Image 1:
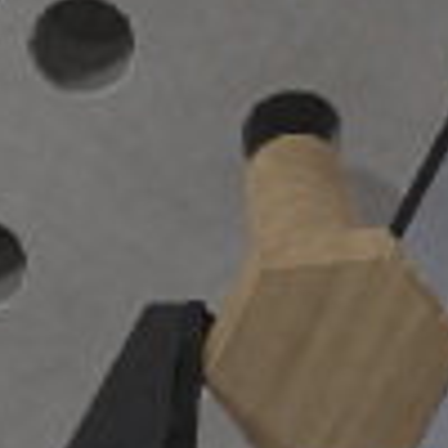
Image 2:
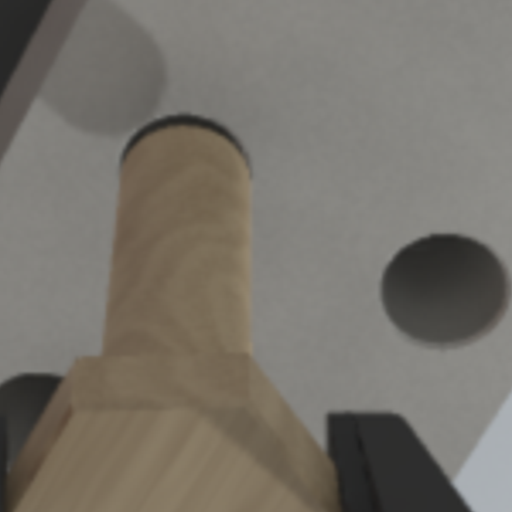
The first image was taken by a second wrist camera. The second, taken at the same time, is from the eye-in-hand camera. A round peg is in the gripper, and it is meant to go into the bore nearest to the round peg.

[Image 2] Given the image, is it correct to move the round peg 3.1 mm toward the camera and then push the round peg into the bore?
Not yet. That move goes the wrong way. Swing the round peg's back end 3 degrees toward the camera, pivoting on its tip. Move the round peg 3.1 mm away from the camera. Then guide it straight in.
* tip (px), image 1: (295, 181)
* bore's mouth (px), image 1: (294, 139)
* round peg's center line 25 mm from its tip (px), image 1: (311, 254)
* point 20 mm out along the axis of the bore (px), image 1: (300, 197)
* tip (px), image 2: (184, 182)
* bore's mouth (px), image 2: (182, 174)
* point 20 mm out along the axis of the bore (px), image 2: (184, 266)
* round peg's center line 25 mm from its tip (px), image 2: (178, 318)
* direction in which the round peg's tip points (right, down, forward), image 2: [0.03, -0.37, 0.93]
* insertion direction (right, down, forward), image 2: [0.00, -0.32, 0.95]
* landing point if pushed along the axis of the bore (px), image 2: (184, 149)
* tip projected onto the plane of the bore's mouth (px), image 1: (293, 158)

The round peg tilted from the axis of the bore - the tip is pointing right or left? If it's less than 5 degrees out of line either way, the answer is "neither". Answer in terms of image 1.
neither
